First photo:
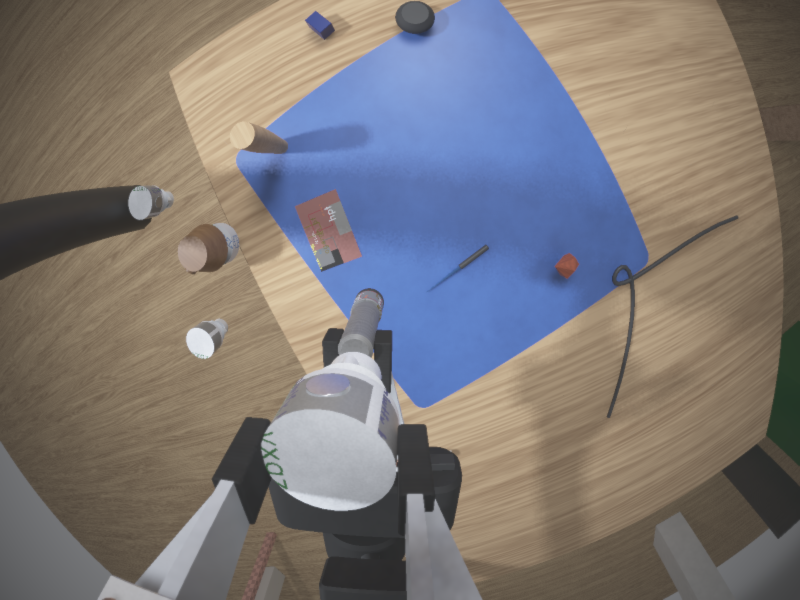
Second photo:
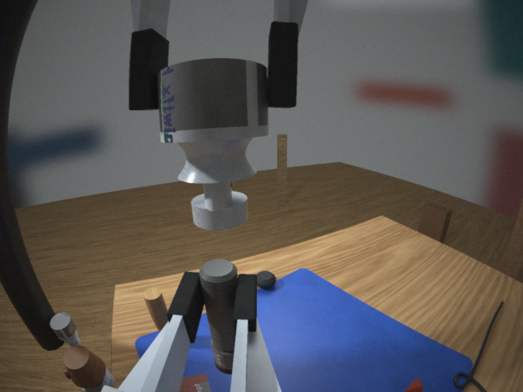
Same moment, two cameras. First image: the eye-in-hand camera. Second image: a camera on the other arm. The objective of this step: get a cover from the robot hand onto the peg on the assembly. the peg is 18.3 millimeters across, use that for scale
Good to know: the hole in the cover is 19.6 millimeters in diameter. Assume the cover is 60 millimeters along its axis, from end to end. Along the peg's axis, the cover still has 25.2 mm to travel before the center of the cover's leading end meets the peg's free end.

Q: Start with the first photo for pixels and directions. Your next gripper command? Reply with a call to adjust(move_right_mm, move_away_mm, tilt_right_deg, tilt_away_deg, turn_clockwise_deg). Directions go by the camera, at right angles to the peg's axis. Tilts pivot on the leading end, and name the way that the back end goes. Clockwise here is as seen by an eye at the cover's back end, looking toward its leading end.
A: adjust(-3.0, 1.2, 2, 1, 0)
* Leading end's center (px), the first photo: (355, 375)
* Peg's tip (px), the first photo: (354, 351)
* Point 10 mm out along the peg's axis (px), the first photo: (352, 360)
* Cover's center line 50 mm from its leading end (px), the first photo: (332, 446)
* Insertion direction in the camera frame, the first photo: [0.02, -0.28, 0.96]
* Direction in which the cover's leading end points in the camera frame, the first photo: [0.05, -0.26, 0.96]
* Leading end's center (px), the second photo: (220, 218)
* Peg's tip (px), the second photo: (217, 267)
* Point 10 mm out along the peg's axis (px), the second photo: (216, 249)
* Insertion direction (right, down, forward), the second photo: [0.00, 0.95, 0.31]
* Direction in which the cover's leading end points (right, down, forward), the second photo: [0.03, 0.96, 0.29]
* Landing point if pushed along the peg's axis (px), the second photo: (224, 267)
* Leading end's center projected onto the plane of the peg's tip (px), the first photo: (361, 351)
